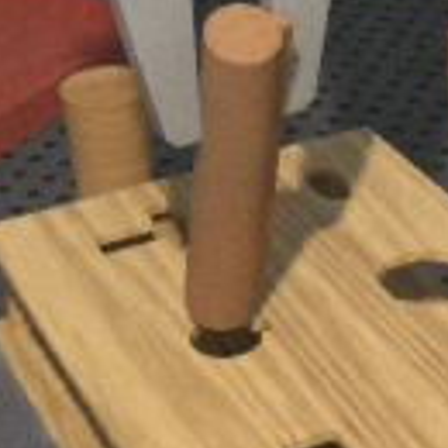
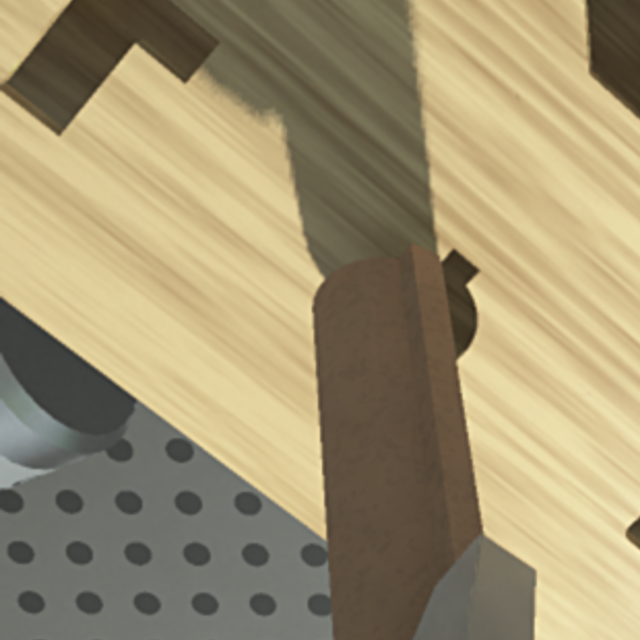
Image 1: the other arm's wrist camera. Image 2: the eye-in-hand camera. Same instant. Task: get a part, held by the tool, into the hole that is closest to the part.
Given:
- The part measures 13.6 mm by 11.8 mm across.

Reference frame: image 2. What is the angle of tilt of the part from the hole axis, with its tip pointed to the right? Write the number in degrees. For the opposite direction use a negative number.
-15
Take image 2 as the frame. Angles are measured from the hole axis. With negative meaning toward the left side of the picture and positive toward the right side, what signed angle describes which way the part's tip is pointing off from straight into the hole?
-15°
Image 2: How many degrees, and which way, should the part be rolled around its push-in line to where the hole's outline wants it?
5° clockwise.
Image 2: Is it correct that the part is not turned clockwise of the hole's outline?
Yes
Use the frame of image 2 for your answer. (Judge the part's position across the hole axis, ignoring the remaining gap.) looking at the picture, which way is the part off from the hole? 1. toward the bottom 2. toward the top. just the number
2
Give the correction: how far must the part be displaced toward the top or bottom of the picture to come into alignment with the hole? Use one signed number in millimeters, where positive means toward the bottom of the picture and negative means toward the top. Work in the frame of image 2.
+3.0 mm
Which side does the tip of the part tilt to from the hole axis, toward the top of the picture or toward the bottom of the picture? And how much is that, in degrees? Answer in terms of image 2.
19° up
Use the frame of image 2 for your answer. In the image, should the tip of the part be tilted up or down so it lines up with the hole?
down
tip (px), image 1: (219, 301)
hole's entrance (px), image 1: (225, 336)
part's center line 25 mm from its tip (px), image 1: (227, 201)
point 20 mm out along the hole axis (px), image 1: (216, 222)
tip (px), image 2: (378, 301)
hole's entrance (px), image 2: (415, 314)
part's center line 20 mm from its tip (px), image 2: (395, 455)
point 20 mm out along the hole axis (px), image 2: (359, 406)
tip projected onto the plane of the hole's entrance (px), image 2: (389, 285)
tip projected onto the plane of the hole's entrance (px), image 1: (220, 324)
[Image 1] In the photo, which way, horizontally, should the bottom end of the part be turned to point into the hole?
Right
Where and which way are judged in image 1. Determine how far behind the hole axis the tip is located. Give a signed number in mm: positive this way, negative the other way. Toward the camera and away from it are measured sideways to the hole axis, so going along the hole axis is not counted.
3.6
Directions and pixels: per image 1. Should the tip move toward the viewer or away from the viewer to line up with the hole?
toward
